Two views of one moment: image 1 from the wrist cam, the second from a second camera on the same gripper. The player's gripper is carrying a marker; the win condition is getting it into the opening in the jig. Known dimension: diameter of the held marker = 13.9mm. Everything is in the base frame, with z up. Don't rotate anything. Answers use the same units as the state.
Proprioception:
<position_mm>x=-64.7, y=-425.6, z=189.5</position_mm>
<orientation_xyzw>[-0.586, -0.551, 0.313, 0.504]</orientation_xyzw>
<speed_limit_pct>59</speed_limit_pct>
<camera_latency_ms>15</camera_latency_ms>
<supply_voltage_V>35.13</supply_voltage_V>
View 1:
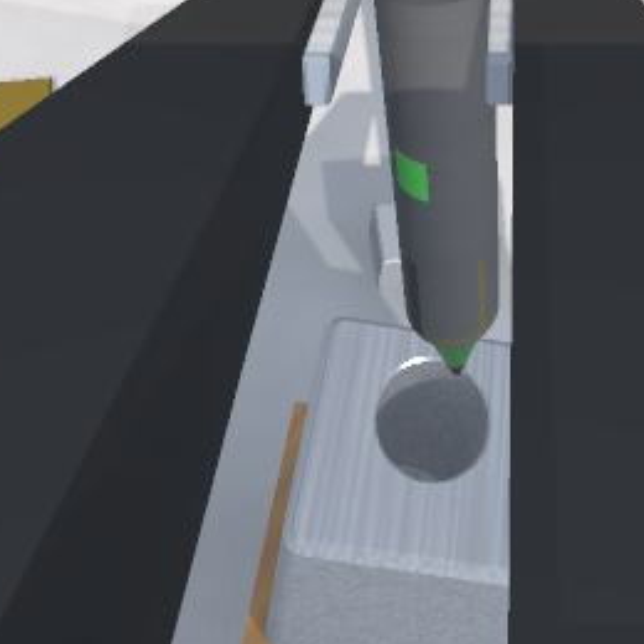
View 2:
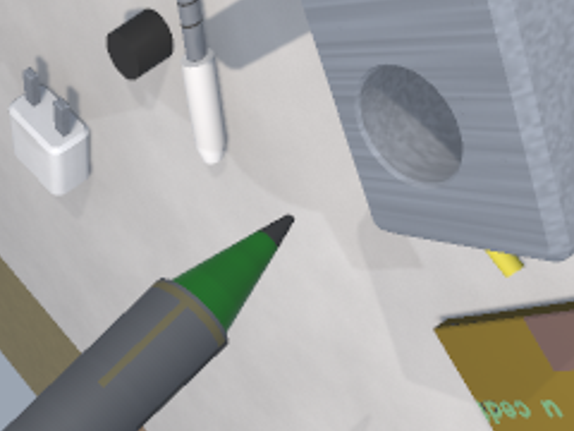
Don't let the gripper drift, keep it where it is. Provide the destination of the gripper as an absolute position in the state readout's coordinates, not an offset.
x=-64.7, y=-425.6, z=189.5

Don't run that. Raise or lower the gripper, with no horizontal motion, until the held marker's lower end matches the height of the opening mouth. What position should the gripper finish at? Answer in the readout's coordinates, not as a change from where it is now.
x=-64.7, y=-425.6, z=165.1
